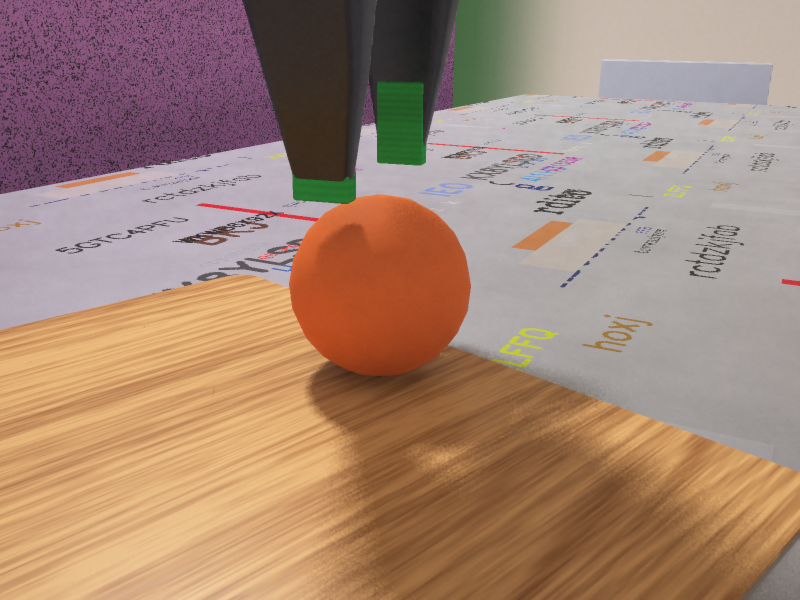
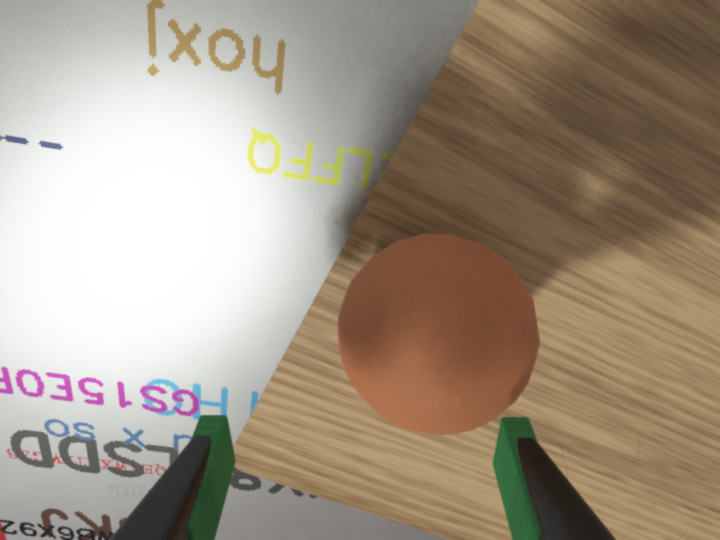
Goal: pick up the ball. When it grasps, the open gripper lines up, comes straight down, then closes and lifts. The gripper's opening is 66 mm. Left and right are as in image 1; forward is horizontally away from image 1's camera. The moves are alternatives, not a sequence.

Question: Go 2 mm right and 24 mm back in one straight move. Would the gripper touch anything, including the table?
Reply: No

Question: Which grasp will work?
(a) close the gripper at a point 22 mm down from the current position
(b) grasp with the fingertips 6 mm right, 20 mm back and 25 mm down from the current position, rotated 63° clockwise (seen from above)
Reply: (b)

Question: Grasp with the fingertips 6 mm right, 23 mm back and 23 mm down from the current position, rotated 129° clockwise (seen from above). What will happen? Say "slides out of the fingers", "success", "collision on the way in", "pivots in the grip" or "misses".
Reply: success
